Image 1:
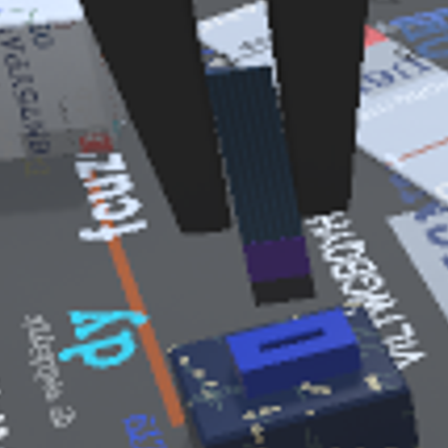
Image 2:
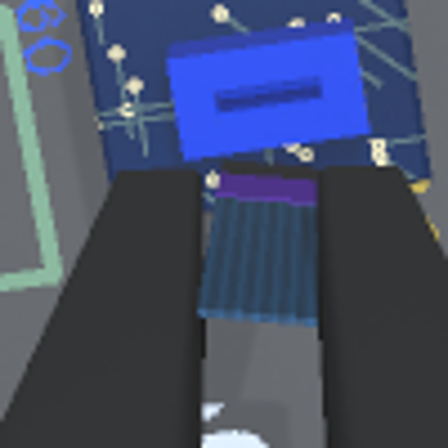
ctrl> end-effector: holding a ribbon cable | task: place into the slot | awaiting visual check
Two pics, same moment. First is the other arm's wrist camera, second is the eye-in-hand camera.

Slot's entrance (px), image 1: (291, 339)
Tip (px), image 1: (285, 300)
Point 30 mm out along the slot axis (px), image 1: (257, 162)
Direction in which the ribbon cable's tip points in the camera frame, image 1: [0.11, 0.80, 0.59]
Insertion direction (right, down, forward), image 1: [0.08, 0.77, 0.63]
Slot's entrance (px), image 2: (268, 96)
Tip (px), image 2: (270, 168)
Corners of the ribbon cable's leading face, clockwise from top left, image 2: (221, 159), (319, 167), (318, 178), (221, 170)
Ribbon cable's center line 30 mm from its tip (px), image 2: (259, 289)
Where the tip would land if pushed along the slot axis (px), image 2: (271, 134)
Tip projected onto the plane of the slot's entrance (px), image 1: (295, 352)
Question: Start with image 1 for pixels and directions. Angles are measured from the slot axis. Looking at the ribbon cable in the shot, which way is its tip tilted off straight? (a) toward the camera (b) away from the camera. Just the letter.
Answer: a
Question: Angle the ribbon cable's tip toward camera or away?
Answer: away
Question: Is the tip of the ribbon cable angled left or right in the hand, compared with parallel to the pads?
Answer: Right
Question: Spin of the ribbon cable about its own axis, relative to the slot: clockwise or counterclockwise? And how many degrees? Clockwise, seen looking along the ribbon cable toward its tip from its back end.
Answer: Clockwise, 13°
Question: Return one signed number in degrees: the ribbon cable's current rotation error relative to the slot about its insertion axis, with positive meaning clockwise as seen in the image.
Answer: 13
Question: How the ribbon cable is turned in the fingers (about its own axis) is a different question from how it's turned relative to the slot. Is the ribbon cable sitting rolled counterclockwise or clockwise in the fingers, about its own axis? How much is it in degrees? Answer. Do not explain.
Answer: Clockwise, 5°
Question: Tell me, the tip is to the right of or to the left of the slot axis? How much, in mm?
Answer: Right, 0.2 mm
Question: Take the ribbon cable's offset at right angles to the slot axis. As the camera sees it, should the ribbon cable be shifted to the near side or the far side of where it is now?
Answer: the far side
